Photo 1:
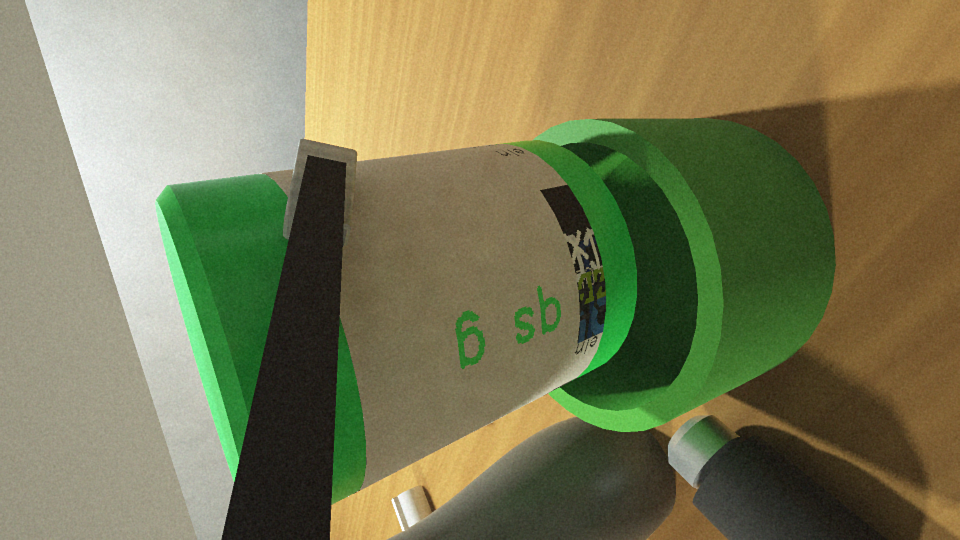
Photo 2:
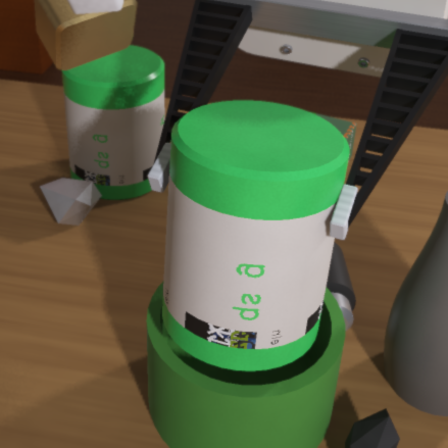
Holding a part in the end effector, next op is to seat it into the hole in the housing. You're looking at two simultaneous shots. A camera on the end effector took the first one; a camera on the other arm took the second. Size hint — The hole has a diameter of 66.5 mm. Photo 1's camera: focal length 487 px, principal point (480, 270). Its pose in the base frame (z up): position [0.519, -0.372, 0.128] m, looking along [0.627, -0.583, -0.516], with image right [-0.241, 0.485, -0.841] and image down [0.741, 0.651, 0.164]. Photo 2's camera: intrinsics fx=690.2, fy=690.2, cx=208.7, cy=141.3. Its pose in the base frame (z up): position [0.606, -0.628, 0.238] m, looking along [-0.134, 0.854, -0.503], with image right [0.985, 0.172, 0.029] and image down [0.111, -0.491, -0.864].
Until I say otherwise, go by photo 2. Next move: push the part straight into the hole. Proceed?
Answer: No. Swing the part's tail end 5° closer to the camera, pivoting on its leading end. Shift the part 7.2 mm farther from the camera. Then guide it straight in.
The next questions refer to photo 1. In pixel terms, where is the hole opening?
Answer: (577, 279)
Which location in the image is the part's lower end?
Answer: (544, 258)
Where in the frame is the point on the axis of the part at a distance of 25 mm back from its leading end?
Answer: (462, 284)
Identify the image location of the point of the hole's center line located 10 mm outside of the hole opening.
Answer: (546, 286)
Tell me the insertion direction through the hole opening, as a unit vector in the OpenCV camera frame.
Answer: [0.84, -0.16, 0.52]
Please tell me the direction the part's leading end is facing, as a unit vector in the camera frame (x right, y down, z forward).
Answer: [0.80, -0.24, 0.55]
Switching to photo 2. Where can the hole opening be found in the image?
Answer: (245, 316)
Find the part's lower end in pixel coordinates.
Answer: (239, 317)
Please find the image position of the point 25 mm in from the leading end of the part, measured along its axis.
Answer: (245, 263)
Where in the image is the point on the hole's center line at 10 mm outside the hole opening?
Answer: (247, 297)
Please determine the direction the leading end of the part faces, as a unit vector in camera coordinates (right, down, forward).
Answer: [-0.07, 0.90, 0.43]
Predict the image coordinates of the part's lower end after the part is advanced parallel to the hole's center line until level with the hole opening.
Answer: (238, 329)
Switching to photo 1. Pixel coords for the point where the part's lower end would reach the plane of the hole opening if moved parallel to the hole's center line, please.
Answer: (562, 255)
